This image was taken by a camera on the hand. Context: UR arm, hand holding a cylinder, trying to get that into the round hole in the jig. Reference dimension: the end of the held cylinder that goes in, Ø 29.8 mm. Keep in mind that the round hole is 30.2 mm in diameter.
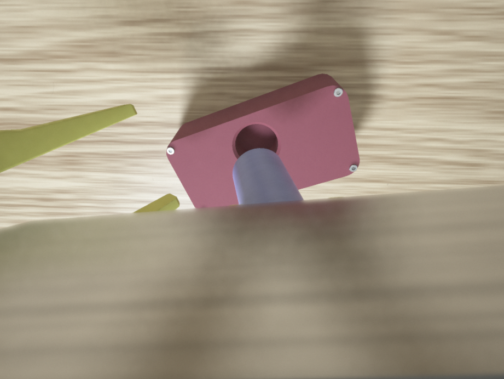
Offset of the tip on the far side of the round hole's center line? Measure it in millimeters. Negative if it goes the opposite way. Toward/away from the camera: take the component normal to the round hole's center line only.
-1.5
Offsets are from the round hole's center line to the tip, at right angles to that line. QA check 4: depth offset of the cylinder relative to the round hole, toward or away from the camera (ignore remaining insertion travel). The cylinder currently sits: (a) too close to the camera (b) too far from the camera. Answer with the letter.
a
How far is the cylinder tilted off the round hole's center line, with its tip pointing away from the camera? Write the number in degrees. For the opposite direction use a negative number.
0
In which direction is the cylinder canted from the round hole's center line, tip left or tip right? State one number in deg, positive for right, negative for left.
-11
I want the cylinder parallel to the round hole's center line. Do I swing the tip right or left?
Right
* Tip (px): [258, 172]
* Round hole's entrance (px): [256, 146]
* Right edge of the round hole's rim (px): [278, 146]
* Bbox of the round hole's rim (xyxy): [235, 125, 278, 165]
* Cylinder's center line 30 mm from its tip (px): [269, 200]
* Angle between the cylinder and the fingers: 26 degrees
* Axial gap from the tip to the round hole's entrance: 41.6 mm
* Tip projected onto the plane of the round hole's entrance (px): [258, 144]
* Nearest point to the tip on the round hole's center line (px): [255, 174]
